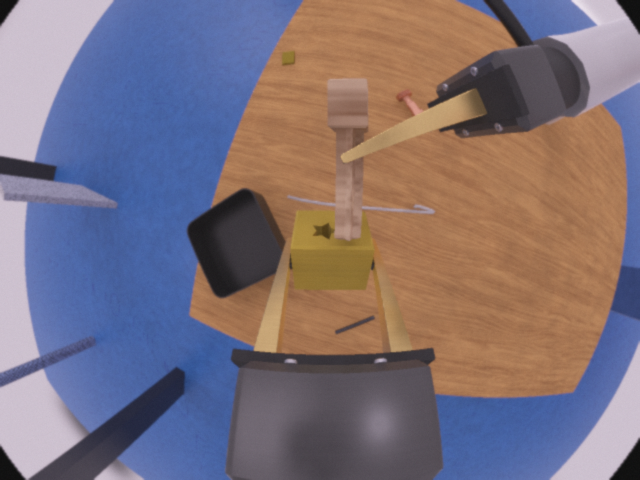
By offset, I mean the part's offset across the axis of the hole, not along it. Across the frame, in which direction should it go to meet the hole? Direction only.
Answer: left
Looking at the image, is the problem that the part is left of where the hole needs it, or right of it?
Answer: It's right of it.
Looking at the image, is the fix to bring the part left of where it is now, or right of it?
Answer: The fix is to bring it left.
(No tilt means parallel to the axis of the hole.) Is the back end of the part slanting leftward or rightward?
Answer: It slants leftward.
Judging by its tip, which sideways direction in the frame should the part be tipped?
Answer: Left
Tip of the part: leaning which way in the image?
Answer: Right
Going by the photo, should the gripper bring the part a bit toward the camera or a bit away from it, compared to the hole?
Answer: A bit away from the camera, 11.1 mm.
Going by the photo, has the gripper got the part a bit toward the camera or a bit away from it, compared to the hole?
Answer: A bit toward the camera, 11.1 mm.
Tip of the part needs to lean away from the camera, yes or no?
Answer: Yes
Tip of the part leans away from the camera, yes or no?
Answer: No
